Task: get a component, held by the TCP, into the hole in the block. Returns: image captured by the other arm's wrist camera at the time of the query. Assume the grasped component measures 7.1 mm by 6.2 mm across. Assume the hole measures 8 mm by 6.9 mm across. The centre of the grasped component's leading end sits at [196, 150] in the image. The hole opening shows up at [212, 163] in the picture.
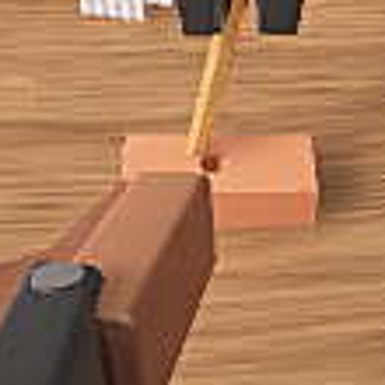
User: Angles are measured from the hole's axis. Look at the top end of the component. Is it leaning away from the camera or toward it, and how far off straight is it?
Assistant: Toward the camera, 4 degrees

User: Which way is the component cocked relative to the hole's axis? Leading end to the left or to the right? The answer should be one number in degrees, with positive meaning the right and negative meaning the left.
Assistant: -10

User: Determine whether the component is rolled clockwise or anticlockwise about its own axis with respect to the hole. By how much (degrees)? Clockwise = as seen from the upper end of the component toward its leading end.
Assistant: Can't tell exactly from this view: somewhere between 25 deg clockwise and 25 deg anticlockwise. A closer look or another angle would help.

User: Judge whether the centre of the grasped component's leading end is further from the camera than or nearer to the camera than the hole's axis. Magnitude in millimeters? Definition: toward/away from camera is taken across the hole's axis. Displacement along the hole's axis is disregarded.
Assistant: Further, 3.3 mm

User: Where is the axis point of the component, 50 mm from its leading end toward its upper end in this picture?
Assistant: [225, 38]

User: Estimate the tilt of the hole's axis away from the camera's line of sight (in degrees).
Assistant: 42 deg

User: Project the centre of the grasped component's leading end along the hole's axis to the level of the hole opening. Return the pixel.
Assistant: [196, 156]

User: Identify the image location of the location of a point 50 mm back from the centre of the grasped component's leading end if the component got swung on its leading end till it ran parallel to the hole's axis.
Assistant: [193, 28]
